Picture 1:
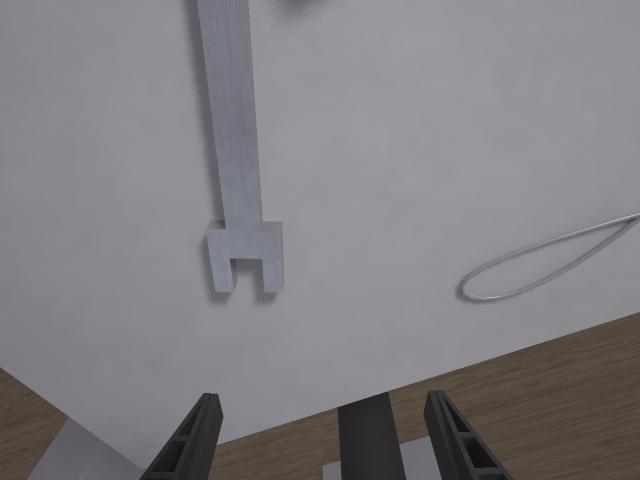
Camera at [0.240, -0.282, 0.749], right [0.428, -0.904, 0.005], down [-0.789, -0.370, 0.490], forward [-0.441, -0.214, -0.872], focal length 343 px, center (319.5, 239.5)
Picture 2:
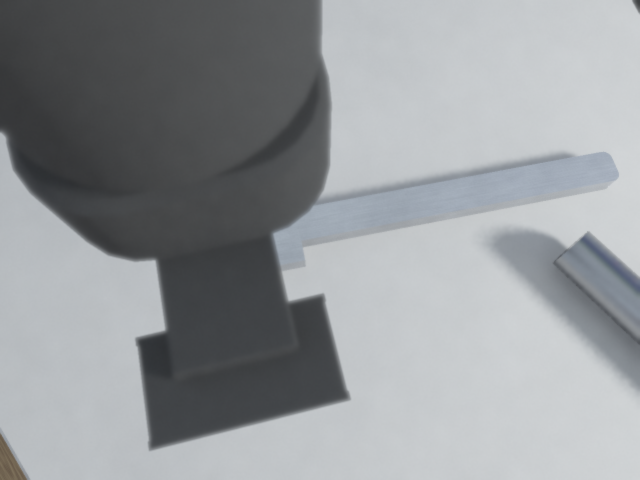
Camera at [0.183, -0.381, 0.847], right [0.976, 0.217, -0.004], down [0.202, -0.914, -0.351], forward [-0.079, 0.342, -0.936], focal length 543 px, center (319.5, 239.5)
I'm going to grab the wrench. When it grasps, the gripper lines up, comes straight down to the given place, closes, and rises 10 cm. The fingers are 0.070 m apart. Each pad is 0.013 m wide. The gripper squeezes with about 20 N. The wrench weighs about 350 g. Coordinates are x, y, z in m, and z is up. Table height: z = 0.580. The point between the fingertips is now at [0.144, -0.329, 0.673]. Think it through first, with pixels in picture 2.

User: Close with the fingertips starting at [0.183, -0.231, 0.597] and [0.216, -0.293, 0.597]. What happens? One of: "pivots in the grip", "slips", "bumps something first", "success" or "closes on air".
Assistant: Open fingertips: [384, 145] and [428, 268]
Their height above the table: 0.017 m
Way in: clear.
Between the pads: nothing. They close 0.007 m short of it.
Answer: closes on air
